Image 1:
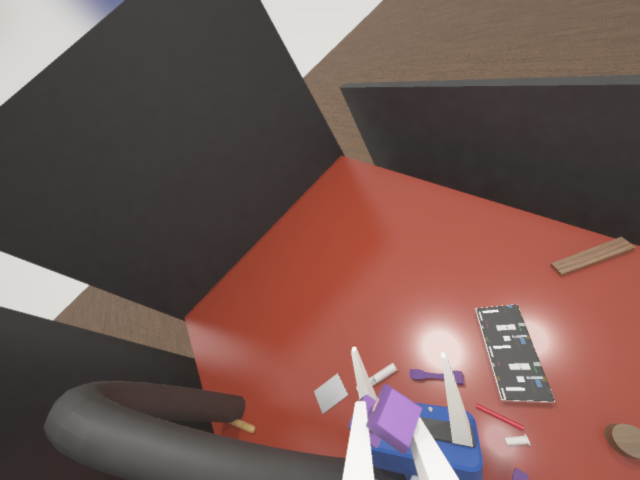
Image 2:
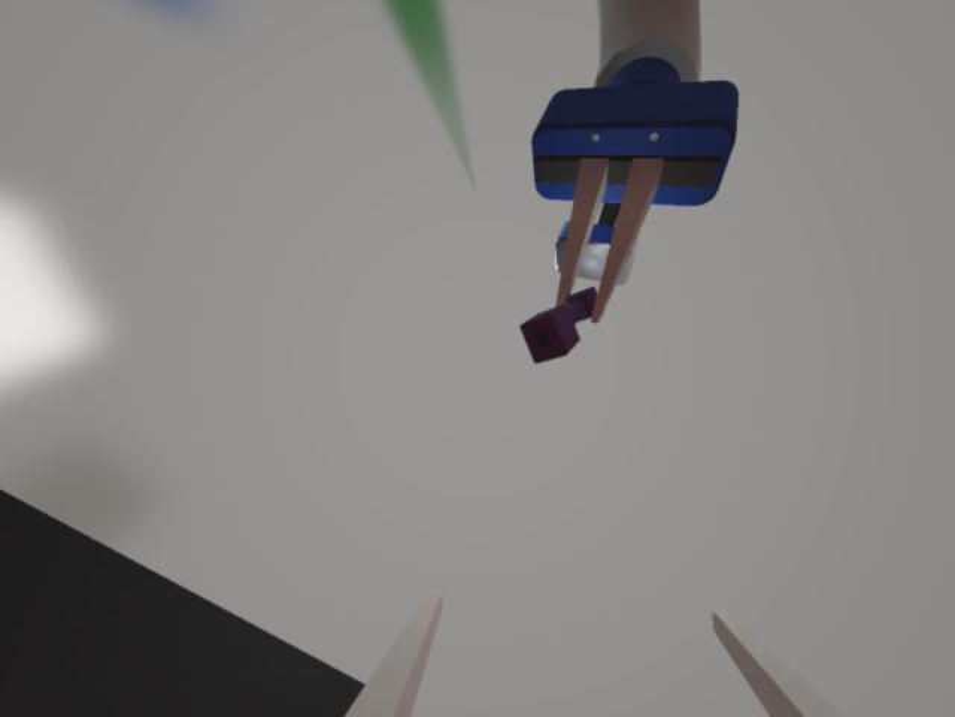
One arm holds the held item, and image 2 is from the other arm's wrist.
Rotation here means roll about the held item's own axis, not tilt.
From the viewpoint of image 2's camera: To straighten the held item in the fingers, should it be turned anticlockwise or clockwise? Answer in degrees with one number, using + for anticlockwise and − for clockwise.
-29
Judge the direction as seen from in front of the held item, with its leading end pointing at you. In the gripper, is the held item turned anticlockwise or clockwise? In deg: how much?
anticlockwise, 29 degrees
